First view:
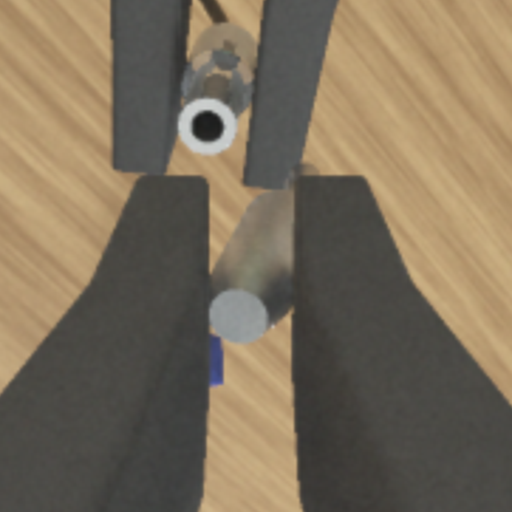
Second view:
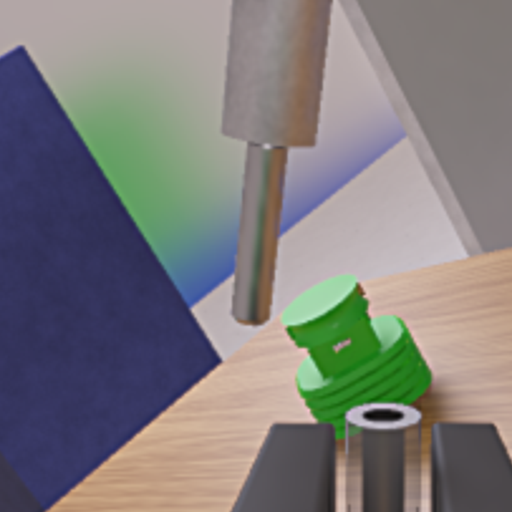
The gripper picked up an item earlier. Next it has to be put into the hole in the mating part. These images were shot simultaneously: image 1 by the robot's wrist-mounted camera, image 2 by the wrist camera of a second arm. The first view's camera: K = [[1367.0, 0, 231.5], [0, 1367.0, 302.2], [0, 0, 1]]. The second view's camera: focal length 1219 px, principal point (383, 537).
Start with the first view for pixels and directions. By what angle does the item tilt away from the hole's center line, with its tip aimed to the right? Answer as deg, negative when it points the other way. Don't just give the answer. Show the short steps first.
Tip at (306, 175)
30 mm back along its center line: (262, 267)
If it were straight, that would be at (302, 269)
The difference has a component of 39.8 px to the left
At about 9.34 px/mm, that's 39.8 / 9.34 = 4.3 mm
Its back end leans asin(4.3 / 30) = 8° that way, so its tip points to the right
So: +8
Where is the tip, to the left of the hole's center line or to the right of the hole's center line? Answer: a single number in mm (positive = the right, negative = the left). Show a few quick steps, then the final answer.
Tip at (306, 175), hole at (207, 126)
Gap along the axis ≈ 9.4 mm
Pushed straight in, it lands at (307, 151)
Its miss has a component of 102.4 px to the right
Scale that way ≈ 7.53 px/mm
Offset = 102.4 / 7.53 = 13.6 mm
So: +13.6
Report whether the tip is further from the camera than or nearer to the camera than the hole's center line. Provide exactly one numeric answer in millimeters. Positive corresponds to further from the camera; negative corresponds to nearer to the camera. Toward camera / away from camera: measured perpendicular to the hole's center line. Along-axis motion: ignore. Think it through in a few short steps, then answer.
The first view: tip at (306, 175), hole at (207, 126)
The second view: tip at (250, 322), hole at (383, 415)
Let g be the gap along the axis, d the offset away from the first view's camera, and s the offset to the right in the first view
s ≈ 13.6 mm
In the first view it looks 2.7 mm out along the axis: 0.31 g + 0.94 d - 0.11 s = 2.7
In the second view it looks 9.5 mm out along the axis: 0.94 g + 0.33 d + 0.01 s = 9.5
Solving: g = 9.5 mm, d = 1.3 mm
So: +1.3
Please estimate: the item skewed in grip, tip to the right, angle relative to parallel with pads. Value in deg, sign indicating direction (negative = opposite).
+11
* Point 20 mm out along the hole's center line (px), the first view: (194, 177)
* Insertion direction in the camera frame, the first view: [0.06, -0.42, 0.91]
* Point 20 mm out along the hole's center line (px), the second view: (383, 219)
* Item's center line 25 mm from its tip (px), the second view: (276, 61)
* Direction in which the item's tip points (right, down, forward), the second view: [-0.14, 0.90, 0.41]
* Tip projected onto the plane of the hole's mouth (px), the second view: (254, 410)
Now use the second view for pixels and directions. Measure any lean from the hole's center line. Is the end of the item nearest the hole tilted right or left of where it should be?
left
